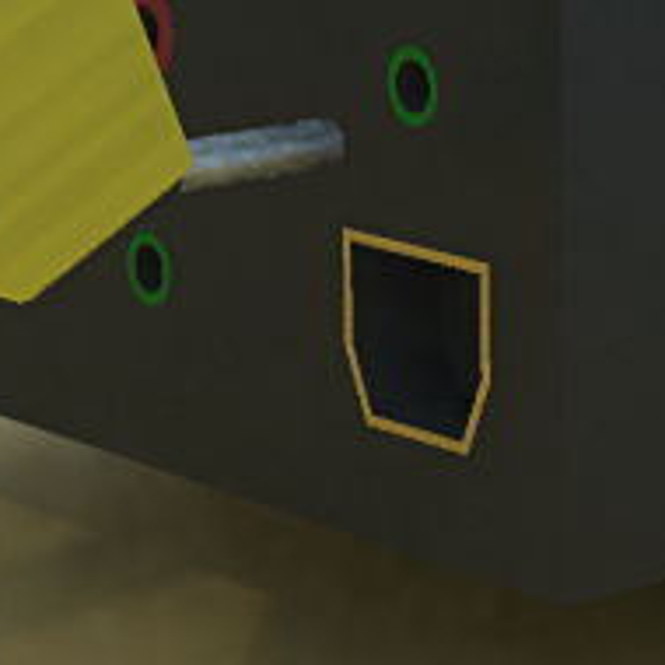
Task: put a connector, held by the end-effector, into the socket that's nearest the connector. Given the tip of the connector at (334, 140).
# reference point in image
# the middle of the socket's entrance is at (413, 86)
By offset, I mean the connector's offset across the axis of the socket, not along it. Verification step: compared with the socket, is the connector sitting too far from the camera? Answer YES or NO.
YES
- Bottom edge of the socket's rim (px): (417, 114)
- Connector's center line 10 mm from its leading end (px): (232, 157)
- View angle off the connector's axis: 54.0°
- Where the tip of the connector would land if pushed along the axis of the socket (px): (412, 128)
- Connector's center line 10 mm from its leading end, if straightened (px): (232, 157)
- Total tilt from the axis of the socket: 0.3°
